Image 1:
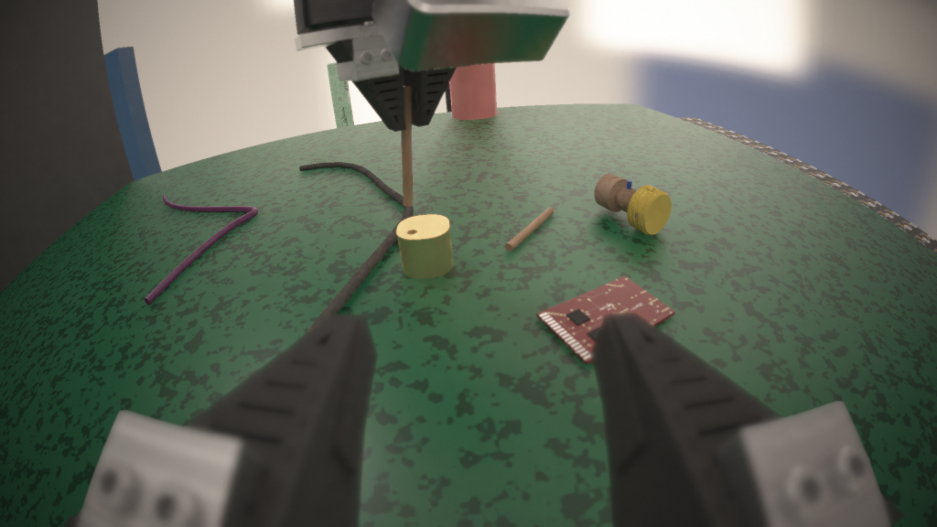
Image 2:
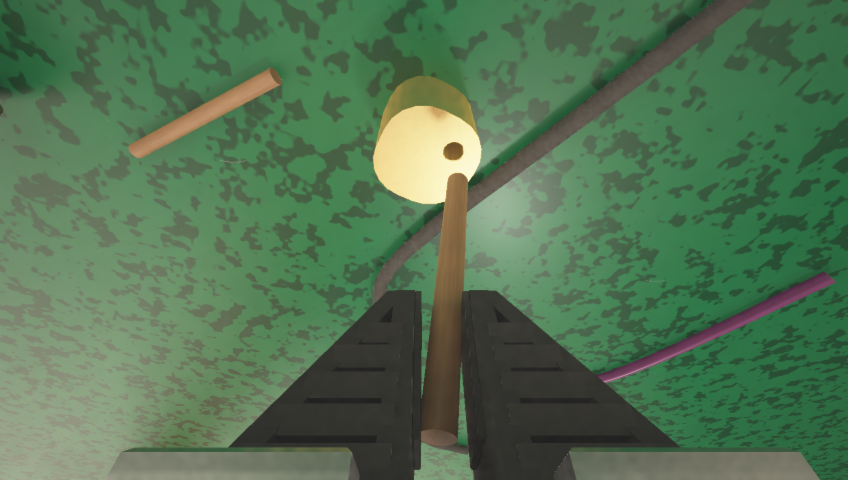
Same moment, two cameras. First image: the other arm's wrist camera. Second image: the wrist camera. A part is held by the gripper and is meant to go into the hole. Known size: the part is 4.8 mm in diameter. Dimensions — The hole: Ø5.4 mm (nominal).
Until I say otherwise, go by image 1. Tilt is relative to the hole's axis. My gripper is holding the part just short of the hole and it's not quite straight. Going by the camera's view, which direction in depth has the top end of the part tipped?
Away from the camera
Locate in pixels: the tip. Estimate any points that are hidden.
(408, 204)
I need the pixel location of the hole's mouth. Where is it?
(412, 231)
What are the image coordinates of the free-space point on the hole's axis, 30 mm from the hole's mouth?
(404, 175)
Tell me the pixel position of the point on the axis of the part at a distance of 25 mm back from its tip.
(406, 154)
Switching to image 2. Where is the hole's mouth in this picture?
(453, 151)
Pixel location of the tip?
(457, 181)
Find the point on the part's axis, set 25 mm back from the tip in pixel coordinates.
(451, 255)
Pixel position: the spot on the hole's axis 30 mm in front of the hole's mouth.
(462, 221)
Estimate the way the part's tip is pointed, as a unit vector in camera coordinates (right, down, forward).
[0.11, -0.66, 0.74]
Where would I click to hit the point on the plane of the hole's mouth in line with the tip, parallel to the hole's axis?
(453, 151)
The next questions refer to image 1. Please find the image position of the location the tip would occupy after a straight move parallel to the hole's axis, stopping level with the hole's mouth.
(412, 232)
